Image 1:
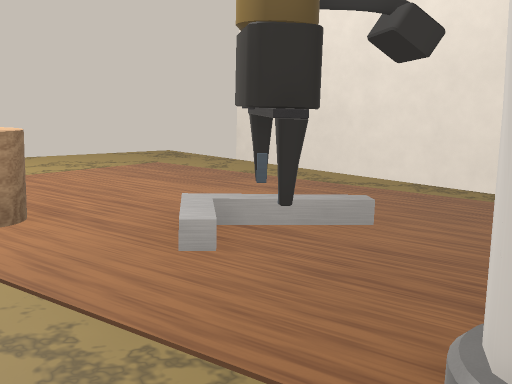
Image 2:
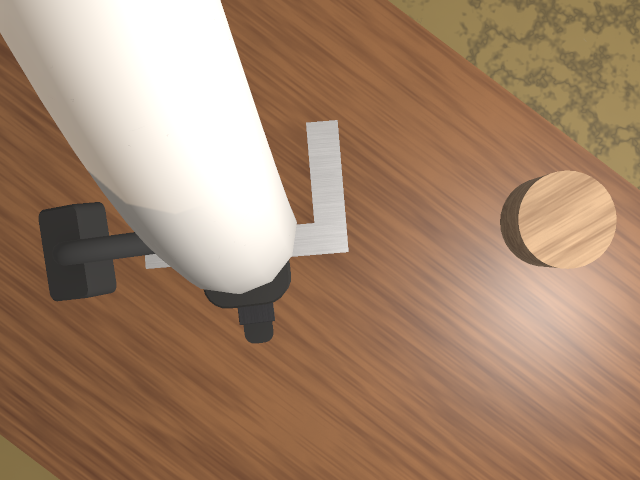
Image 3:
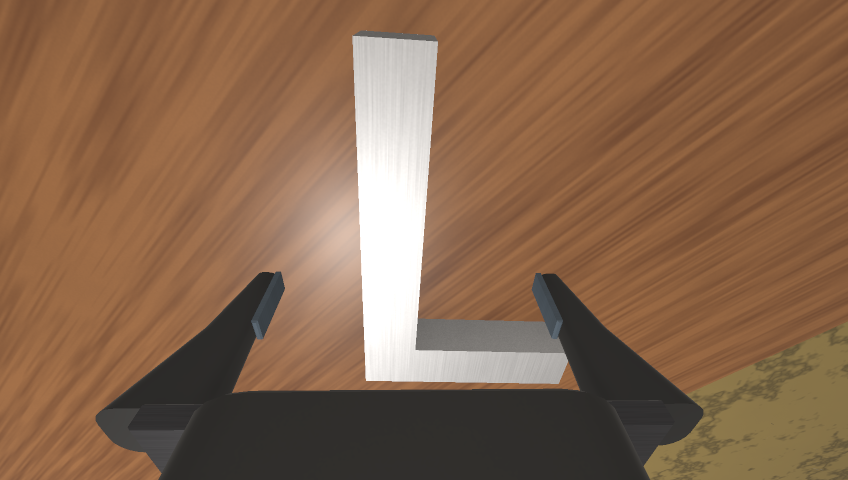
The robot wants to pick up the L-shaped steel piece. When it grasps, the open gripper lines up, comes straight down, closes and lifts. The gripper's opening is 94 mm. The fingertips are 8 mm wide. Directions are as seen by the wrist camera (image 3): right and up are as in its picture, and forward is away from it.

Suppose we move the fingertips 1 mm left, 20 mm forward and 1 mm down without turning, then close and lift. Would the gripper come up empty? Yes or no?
No

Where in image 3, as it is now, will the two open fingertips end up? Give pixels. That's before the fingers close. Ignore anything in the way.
(300, 277) and (518, 278)

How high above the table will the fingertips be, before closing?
8 mm
